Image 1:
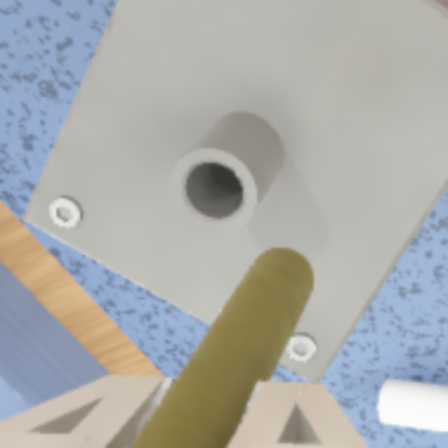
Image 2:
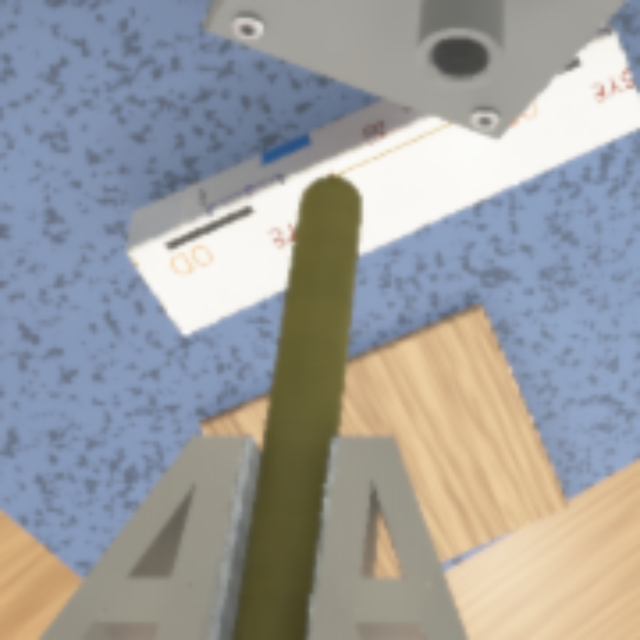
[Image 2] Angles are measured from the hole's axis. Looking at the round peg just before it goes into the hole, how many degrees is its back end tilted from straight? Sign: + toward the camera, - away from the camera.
-2.3°

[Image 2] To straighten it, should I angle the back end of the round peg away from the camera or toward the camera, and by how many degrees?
Toward the camera, 2.3 degrees

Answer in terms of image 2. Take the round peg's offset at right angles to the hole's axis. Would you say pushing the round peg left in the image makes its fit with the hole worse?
Yes
